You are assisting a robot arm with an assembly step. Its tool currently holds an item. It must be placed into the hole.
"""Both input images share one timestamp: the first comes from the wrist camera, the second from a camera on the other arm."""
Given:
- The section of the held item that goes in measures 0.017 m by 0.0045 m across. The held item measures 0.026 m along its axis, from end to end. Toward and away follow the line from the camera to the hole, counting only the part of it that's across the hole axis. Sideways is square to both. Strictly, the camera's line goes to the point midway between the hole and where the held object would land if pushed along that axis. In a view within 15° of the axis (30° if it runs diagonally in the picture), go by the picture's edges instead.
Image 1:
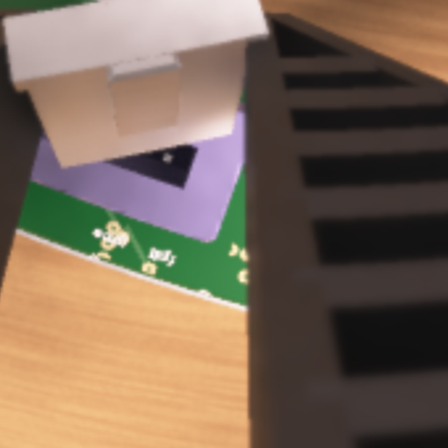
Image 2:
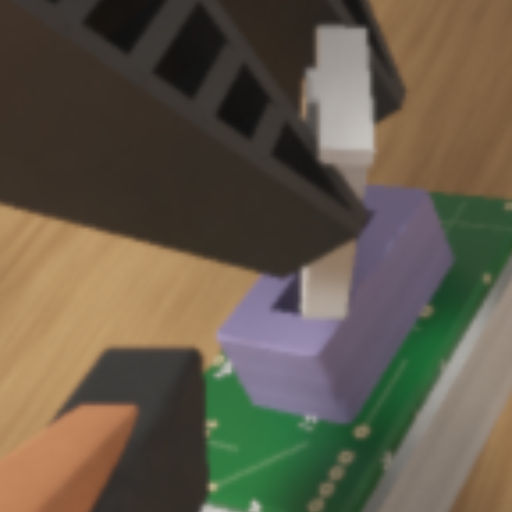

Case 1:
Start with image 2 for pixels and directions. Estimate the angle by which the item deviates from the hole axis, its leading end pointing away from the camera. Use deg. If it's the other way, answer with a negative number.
16.1
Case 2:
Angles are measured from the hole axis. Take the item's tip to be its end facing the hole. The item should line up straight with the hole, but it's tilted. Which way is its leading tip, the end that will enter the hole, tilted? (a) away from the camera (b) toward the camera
a
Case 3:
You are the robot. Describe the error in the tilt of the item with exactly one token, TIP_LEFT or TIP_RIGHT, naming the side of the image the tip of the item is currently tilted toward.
TIP_LEFT
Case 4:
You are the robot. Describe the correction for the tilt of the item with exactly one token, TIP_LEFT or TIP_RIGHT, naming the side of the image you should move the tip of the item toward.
TIP_RIGHT
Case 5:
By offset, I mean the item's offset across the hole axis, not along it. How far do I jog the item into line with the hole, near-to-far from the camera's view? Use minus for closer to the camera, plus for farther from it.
+3.7 mm
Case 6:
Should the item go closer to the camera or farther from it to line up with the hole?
Farther
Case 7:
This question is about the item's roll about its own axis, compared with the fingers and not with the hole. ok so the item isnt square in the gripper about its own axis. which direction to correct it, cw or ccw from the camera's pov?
cw
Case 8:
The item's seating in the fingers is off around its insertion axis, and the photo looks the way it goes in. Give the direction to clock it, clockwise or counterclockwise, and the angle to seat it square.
clockwise, 14.8°
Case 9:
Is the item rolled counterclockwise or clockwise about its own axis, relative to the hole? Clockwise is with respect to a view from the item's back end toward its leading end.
counterclockwise
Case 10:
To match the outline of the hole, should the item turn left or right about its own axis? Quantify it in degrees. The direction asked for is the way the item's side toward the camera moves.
left, 32.2 degrees
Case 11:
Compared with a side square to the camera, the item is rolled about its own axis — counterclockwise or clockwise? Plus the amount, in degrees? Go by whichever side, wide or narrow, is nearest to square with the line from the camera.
counterclockwise, 6.2 degrees
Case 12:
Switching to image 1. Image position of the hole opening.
x=111, y=141
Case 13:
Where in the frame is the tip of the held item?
x=142, y=131
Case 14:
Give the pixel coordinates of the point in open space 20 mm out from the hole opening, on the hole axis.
x=82, y=181
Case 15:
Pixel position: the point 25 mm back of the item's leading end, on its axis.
x=135, y=29
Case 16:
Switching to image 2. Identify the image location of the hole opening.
x=325, y=258
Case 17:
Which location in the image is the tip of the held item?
x=322, y=259
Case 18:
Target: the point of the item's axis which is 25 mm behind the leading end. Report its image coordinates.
x=343, y=88
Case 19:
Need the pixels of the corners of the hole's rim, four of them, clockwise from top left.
x=345, y=207, x=377, y=211, x=302, y=315, x=268, y=310
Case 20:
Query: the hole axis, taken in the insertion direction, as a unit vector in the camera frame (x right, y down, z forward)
[0.27, 0.80, 0.53]
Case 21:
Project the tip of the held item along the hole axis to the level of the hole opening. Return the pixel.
x=330, y=277
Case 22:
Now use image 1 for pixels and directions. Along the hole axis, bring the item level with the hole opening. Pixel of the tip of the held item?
x=144, y=127
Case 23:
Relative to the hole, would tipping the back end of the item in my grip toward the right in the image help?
No
